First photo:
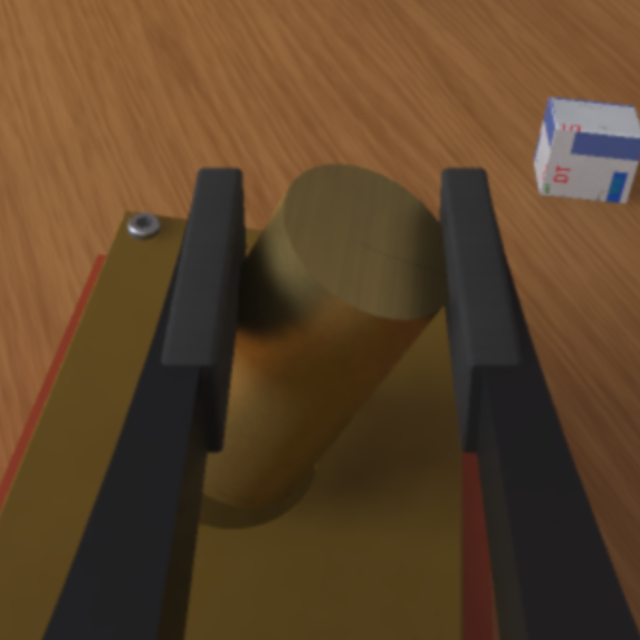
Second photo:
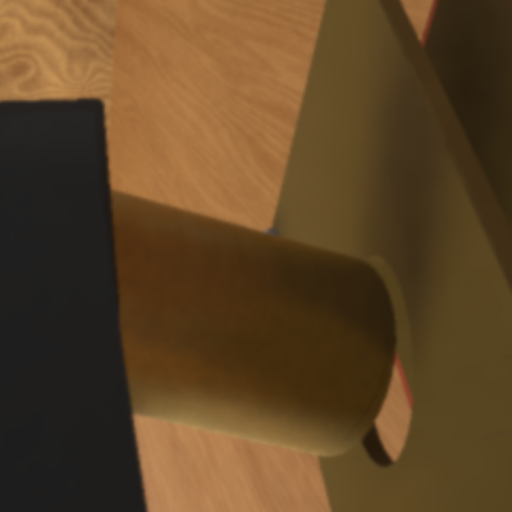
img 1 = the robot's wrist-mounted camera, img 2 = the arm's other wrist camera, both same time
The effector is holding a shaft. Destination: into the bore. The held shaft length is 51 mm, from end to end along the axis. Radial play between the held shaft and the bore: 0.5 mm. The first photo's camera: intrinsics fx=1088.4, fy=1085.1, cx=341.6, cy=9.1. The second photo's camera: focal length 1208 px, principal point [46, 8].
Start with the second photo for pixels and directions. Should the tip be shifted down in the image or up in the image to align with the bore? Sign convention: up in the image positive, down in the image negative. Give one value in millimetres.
0
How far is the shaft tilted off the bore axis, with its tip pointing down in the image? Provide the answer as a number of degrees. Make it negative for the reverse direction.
10
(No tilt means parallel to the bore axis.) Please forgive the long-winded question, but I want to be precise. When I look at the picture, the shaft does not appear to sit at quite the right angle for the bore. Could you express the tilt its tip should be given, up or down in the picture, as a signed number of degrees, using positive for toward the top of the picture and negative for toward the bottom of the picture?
+10°
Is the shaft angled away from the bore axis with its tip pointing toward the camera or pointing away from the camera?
away
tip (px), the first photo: [238, 427]
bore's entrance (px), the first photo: [233, 452]
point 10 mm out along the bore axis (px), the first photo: [237, 412]
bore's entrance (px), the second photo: [376, 359]
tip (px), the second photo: [334, 354]
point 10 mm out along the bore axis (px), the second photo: [307, 356]
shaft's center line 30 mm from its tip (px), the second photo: [145, 306]
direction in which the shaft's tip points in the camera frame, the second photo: [0.91, 0.29, 0.29]
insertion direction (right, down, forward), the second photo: [1.00, 0.05, 0.06]
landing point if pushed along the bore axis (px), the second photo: [376, 355]
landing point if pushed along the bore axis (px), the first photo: [236, 450]
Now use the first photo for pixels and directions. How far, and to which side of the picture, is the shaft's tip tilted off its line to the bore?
19° to the left
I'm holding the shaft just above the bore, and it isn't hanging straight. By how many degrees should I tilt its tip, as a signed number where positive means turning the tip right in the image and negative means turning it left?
19°
